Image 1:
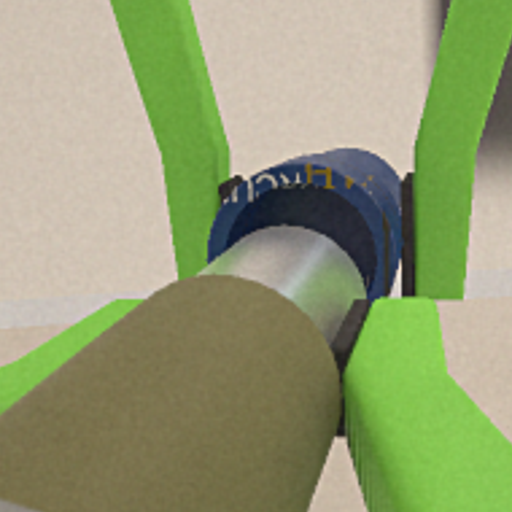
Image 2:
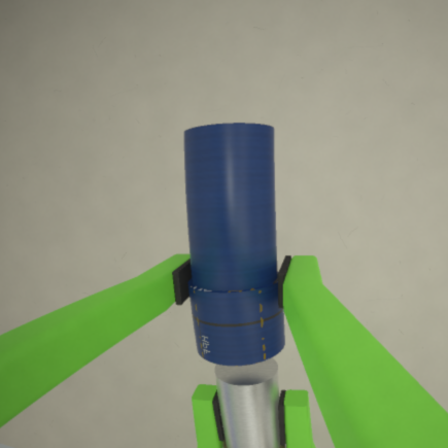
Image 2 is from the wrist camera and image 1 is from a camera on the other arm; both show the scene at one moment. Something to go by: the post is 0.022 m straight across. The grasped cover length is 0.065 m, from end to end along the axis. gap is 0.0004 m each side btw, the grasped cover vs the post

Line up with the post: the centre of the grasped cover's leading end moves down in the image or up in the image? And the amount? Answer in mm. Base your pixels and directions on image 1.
down, 3.9 mm
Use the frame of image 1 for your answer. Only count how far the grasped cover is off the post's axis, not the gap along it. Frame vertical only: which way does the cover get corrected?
Toward the bottom
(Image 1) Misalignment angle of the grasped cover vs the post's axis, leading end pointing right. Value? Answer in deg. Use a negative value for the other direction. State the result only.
2
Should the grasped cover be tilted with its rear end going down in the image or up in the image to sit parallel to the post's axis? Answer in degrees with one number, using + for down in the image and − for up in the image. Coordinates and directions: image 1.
-2
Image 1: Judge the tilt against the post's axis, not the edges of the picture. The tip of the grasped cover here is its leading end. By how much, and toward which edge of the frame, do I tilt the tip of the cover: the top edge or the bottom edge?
2° toward the bottom edge
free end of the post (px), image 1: (287,305)
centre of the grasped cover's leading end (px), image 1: (299,260)
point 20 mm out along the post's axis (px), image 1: (312,272)
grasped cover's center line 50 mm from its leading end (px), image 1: (339,216)
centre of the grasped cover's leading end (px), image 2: (241,344)
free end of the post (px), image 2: (246,367)
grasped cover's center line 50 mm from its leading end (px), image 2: (230,183)
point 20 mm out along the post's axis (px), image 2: (242,314)
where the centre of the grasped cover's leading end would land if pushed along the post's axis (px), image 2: (243,373)
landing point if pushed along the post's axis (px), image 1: (285,277)
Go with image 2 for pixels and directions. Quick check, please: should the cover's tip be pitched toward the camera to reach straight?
No
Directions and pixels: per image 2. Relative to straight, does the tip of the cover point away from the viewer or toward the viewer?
toward
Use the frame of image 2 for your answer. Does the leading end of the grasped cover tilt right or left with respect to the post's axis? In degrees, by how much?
right, 1°
